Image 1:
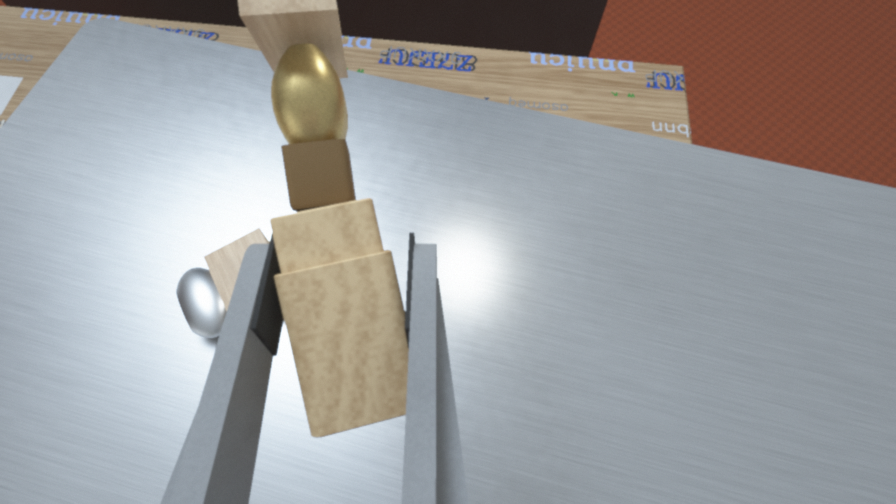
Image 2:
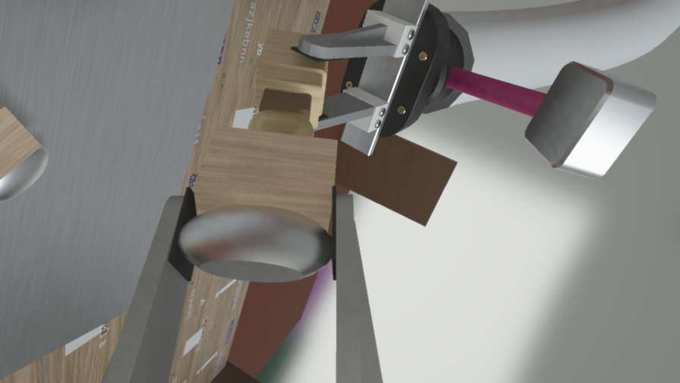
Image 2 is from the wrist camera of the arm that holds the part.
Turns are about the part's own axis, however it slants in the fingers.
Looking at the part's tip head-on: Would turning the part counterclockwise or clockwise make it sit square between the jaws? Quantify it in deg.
clockwise, 9°
